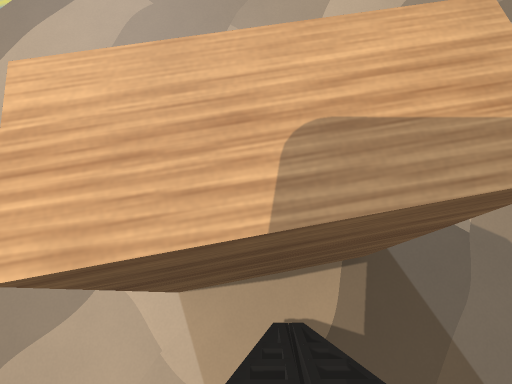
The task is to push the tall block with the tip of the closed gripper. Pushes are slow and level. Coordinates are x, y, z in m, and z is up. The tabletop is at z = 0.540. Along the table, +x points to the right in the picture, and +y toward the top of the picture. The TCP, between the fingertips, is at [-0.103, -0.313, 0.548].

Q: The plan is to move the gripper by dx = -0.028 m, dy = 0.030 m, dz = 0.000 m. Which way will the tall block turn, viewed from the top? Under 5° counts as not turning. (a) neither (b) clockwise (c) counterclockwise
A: b

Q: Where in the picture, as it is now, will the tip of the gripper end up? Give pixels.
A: [201, 237]

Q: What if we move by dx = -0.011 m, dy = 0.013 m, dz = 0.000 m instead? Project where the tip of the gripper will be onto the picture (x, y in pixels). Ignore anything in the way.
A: [252, 287]
